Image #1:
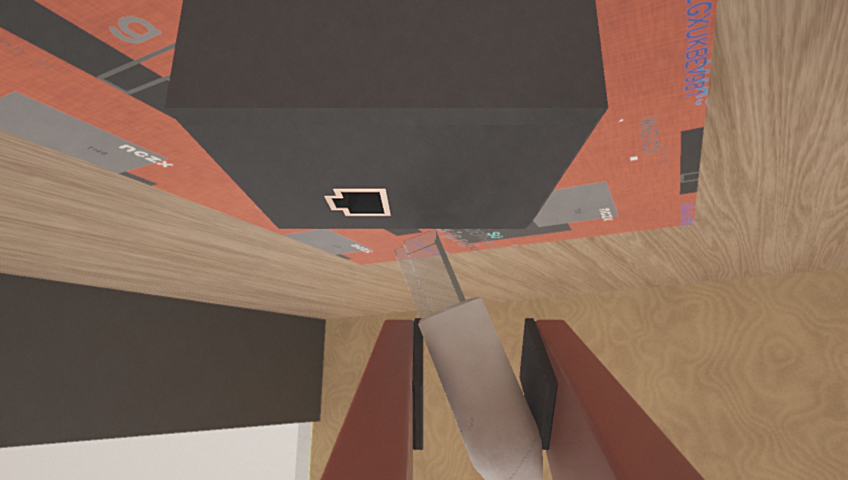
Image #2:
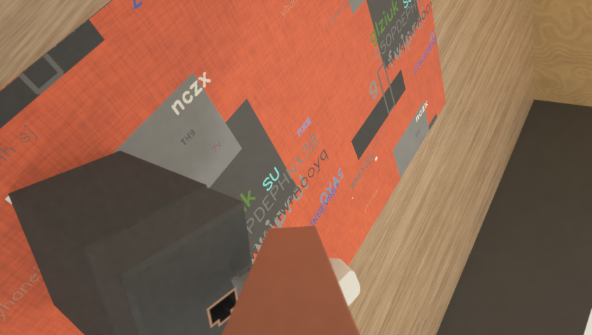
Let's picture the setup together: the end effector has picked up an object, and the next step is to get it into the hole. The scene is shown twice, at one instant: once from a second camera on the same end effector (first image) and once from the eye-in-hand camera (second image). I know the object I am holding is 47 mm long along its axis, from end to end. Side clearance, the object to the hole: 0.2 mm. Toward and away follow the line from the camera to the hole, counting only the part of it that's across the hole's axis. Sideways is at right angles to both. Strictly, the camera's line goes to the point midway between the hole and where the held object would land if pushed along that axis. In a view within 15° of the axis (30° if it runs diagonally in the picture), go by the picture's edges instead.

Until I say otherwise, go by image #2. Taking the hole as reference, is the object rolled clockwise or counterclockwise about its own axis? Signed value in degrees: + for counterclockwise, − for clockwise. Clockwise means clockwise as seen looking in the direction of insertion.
+1.7

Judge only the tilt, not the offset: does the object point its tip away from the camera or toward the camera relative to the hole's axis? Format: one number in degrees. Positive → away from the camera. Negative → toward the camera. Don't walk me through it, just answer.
+18.1

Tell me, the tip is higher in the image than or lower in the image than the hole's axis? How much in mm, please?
higher, 12 mm

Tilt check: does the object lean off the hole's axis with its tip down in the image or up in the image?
down

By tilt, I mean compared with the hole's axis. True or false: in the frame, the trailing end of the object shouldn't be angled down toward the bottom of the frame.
False
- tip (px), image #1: (420, 242)
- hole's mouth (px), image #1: (364, 203)
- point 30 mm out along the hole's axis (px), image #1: (357, 367)
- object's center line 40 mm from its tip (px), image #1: (501, 441)
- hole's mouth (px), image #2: (223, 307)
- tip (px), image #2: (245, 278)
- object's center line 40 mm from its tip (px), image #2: (328, 287)
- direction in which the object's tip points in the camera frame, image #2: [-0.68, 0.11, 0.72]
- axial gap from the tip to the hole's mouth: 5 mm
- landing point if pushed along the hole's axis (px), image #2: (235, 272)
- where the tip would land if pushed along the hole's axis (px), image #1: (420, 216)

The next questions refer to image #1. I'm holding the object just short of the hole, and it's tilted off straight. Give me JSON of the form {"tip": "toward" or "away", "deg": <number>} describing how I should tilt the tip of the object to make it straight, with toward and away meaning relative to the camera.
{"tip": "toward", "deg": 1.6}

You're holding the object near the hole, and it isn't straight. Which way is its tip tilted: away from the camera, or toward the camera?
away
